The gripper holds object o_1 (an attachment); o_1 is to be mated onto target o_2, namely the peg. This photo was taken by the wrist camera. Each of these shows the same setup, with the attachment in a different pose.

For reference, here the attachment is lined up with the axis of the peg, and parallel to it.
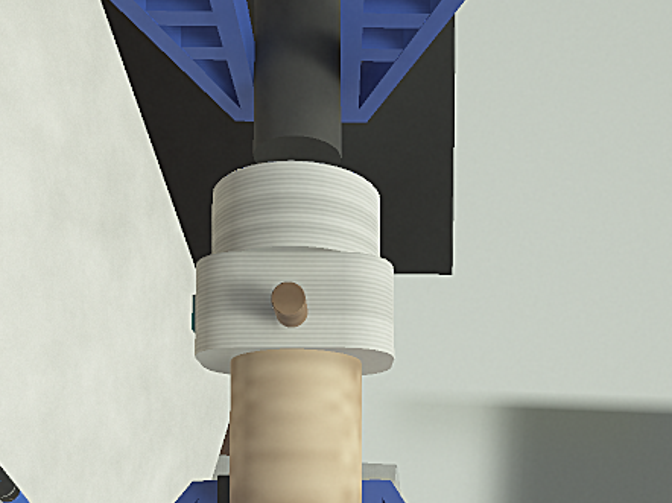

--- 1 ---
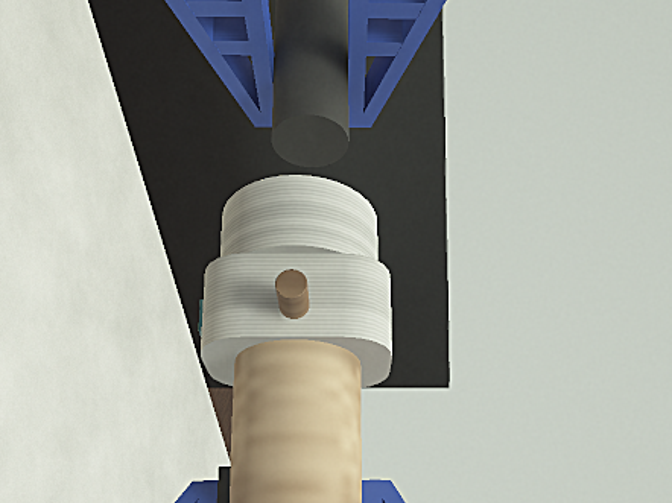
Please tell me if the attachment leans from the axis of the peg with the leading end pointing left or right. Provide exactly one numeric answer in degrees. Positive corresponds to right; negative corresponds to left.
0
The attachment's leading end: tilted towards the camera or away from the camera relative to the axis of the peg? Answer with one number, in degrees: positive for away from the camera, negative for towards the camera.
0
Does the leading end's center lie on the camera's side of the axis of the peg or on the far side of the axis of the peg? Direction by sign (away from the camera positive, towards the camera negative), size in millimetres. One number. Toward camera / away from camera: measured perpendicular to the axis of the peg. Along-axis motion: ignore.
-1.6
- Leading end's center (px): (300, 222)
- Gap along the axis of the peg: 16.2 mm

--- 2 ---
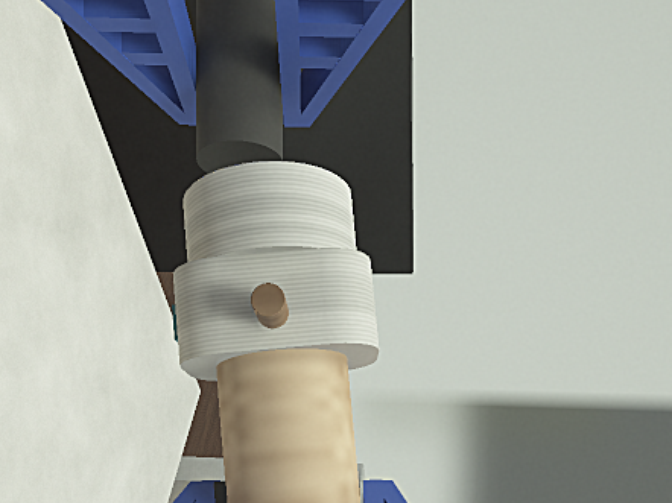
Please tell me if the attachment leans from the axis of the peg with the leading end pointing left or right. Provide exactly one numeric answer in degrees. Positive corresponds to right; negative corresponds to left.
-4
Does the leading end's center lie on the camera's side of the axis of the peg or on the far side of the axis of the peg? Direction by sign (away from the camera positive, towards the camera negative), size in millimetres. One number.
-2.9
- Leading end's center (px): (268, 200)
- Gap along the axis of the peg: 6.9 mm

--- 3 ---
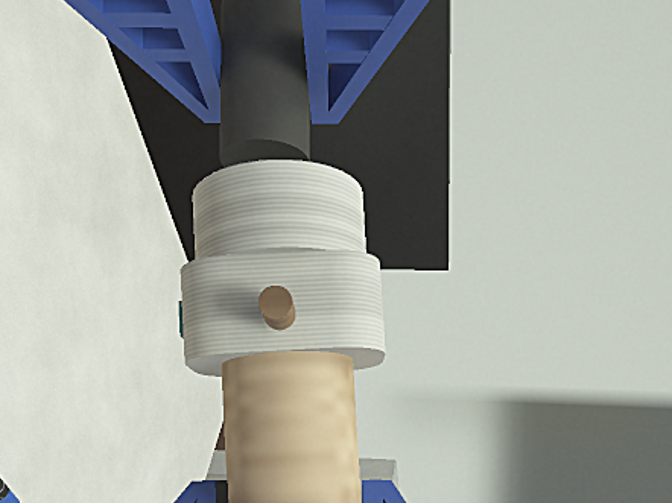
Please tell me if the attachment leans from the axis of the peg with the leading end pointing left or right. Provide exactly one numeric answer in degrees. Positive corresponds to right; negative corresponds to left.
-3
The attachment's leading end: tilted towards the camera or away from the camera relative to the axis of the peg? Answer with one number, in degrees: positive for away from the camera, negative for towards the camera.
-1
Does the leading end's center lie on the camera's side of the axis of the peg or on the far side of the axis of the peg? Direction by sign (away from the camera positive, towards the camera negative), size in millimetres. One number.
-0.3
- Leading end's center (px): (278, 196)
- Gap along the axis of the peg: 5.2 mm

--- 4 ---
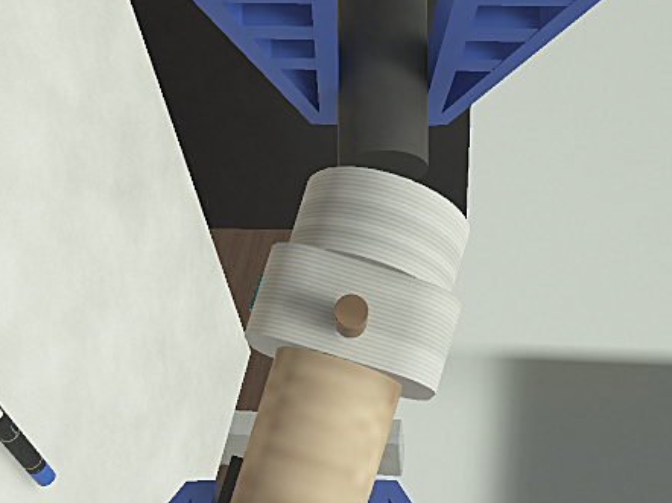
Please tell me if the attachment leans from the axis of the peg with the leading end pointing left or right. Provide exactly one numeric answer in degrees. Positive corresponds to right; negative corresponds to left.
17
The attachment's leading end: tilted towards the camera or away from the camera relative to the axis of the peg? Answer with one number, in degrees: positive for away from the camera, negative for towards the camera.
3
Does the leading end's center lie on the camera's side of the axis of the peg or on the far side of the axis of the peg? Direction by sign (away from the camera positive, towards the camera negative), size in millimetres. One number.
1.4
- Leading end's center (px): (388, 209)
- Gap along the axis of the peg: 5.2 mm

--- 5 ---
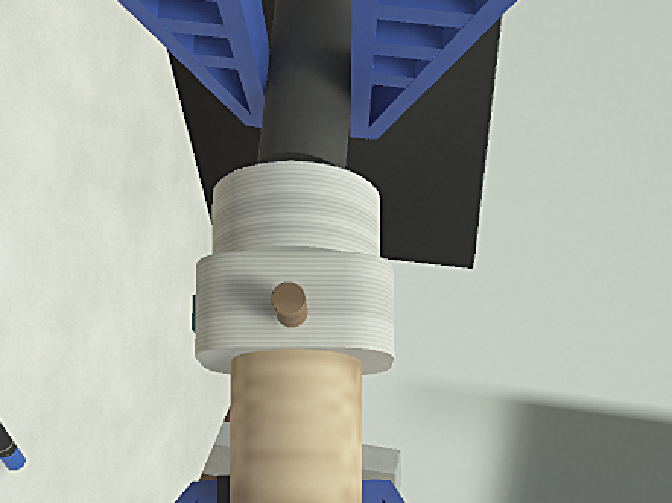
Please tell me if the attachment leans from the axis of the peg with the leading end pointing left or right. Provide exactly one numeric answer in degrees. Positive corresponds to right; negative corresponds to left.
-6
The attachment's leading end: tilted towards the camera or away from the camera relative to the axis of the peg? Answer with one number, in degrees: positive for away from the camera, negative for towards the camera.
2
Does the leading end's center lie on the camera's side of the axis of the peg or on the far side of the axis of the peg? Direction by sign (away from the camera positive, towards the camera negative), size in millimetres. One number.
-0.2
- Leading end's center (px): (297, 199)
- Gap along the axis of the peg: 4.1 mm

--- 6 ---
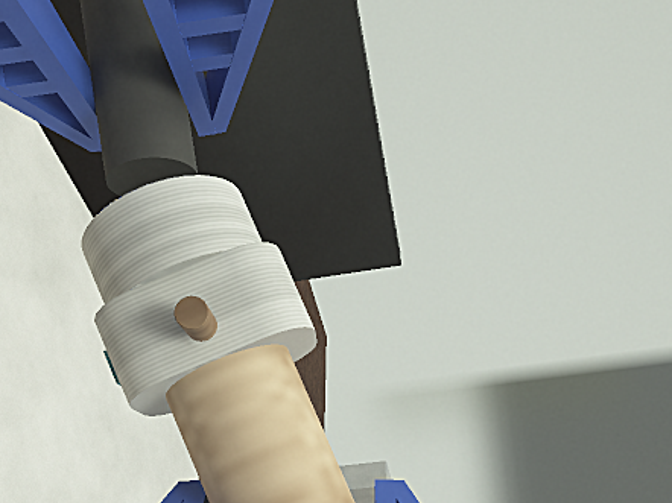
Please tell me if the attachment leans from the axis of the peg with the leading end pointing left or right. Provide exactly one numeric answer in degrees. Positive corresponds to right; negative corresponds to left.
-14
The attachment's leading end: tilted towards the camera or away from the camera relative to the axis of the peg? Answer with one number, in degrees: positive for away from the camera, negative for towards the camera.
3
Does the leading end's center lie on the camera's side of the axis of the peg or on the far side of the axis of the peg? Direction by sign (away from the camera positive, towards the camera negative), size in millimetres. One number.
2.5
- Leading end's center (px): (163, 224)
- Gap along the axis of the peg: 5.4 mm

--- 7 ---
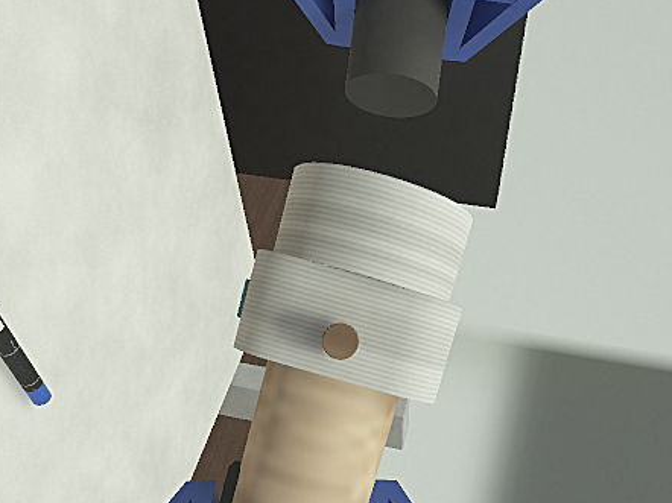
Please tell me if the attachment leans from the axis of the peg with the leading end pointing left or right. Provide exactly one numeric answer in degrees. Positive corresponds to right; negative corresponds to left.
9
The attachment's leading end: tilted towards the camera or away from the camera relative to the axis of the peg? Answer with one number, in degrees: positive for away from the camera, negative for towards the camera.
-8
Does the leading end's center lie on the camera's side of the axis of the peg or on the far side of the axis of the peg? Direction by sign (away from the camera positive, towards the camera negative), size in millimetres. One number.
-5.6
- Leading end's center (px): (384, 194)
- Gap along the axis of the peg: 15.2 mm
